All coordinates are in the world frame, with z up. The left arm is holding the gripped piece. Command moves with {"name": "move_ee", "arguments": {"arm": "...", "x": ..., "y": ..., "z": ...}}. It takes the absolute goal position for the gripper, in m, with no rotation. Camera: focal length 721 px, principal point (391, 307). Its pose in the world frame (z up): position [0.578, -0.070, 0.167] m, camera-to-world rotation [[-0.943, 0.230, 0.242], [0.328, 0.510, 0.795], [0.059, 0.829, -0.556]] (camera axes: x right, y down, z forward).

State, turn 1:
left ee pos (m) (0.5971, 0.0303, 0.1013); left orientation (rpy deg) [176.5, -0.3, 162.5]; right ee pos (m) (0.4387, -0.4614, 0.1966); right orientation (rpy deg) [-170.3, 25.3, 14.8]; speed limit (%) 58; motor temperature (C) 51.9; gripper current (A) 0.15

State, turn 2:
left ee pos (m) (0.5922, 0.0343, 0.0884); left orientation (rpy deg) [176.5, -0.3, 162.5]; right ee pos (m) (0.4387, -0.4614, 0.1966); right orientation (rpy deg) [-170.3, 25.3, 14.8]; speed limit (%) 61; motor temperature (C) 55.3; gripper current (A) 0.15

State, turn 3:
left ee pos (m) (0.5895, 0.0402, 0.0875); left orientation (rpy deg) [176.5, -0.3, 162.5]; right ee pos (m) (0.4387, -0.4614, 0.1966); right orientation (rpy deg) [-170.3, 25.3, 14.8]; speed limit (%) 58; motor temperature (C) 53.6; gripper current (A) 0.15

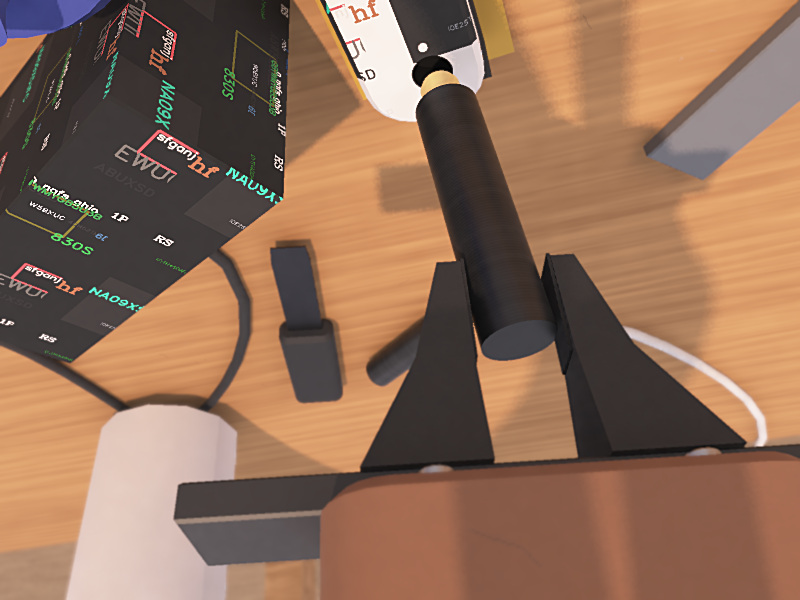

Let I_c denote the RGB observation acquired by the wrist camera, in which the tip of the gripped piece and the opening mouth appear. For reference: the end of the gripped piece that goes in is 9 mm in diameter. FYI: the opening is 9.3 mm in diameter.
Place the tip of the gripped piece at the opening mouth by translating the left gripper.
{"name": "move_ee", "arguments": {"arm": "left", "x": 0.5909, "y": 0.0422, "z": 0.0807}}

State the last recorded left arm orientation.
[176.5, -0.3, 162.5]

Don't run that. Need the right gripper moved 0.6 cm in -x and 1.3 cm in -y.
{"name": "move_ee", "arguments": {"arm": "right", "x": 0.4327, "y": -0.4744, "z": 0.1966}}
